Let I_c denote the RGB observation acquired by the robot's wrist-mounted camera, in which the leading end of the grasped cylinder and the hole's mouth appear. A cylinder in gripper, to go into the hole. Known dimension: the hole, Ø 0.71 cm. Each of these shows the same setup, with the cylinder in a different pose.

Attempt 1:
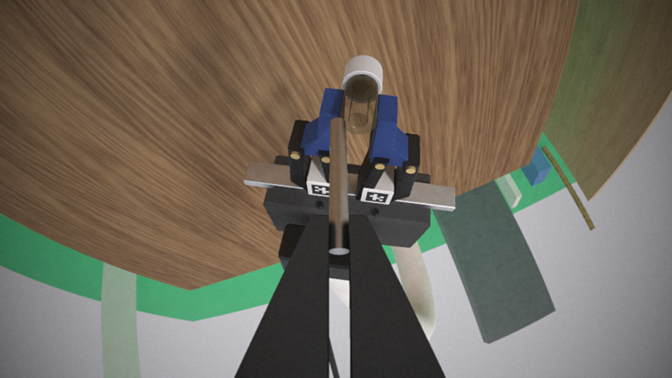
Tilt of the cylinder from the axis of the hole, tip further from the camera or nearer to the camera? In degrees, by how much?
nearer, 4°

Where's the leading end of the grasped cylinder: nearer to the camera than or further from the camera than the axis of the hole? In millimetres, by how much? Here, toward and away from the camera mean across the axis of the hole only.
nearer, 0.1 mm

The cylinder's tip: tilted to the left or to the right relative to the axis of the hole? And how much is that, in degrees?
left, 8°

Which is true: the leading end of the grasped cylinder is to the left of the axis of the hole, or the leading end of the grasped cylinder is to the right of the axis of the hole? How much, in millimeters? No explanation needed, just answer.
left, 7.0 mm

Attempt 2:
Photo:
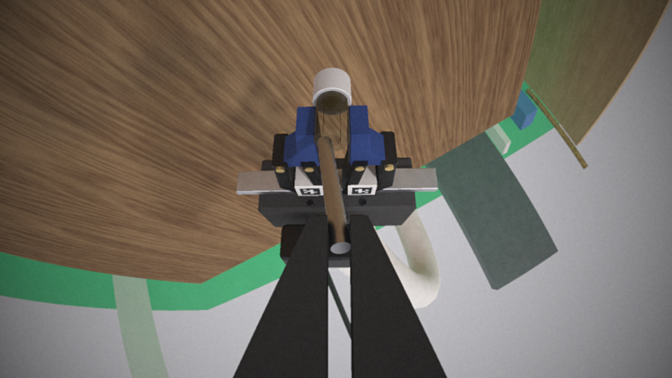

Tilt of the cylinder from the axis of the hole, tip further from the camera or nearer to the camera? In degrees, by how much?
further, 16°

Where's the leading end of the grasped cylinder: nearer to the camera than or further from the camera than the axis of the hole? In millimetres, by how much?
nearer, 2.1 mm

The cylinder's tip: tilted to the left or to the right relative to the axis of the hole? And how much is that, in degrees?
left, 6°

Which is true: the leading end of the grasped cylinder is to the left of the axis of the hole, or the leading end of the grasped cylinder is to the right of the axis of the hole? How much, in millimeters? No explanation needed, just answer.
left, 2.9 mm

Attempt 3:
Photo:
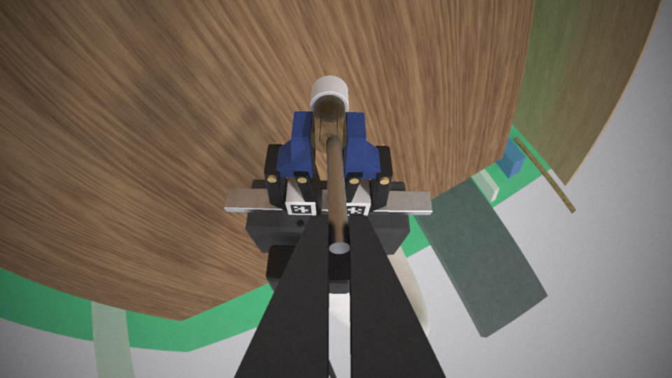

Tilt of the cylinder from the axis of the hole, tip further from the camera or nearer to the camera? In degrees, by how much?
further, 6°

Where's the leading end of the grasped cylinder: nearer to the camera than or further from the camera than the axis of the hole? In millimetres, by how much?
nearer, 0.1 mm

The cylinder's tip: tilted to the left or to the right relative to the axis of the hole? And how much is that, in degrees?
left, 2°

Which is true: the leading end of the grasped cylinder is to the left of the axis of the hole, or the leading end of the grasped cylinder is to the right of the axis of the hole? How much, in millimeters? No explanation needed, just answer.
right, 2.0 mm

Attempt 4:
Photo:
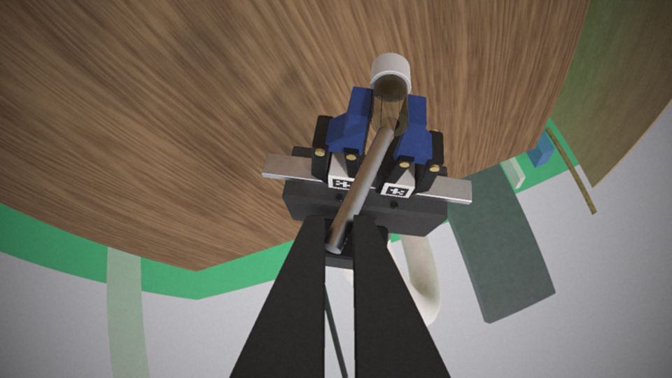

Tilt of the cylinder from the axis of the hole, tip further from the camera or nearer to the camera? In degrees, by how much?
further, 3°

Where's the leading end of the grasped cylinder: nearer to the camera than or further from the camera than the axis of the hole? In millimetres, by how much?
further, 0.7 mm

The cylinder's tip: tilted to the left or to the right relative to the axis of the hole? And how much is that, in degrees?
right, 16°

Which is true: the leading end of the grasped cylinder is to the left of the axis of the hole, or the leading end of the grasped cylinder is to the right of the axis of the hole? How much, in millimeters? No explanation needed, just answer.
left, 1.3 mm

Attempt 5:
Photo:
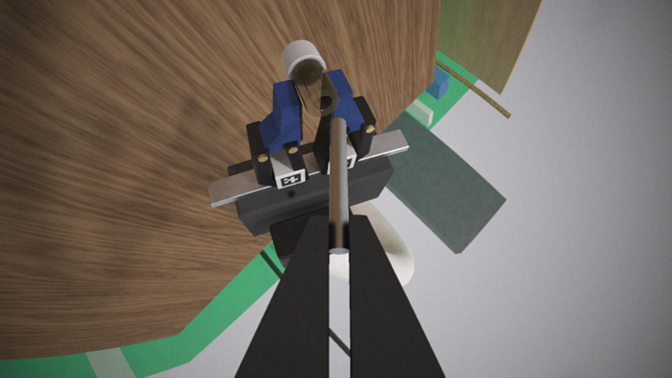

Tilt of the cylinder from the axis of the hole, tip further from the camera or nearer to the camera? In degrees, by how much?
further, 7°

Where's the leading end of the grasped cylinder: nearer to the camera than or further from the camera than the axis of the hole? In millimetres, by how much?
further, 0.8 mm

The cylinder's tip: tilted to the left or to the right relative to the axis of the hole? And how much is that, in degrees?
right, 19°

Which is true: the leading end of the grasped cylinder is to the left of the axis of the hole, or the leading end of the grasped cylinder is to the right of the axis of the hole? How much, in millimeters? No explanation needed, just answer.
right, 1.5 mm

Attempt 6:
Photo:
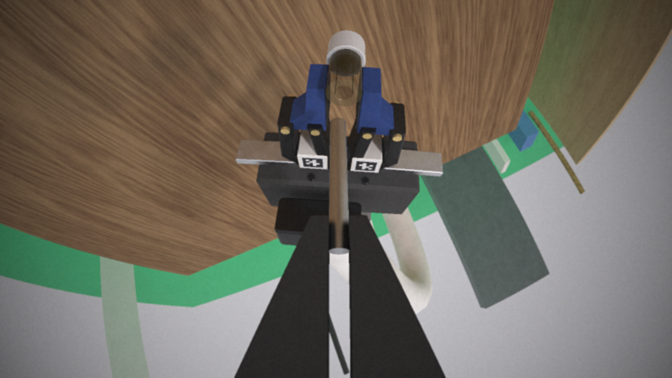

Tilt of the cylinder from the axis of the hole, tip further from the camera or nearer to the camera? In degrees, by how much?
0°

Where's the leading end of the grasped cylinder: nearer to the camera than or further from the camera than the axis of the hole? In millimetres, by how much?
further, 2.5 mm

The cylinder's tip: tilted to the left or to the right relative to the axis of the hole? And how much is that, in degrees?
left, 3°

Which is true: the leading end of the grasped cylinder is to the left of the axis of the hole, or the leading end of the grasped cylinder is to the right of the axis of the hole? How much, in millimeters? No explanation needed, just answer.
left, 1.4 mm
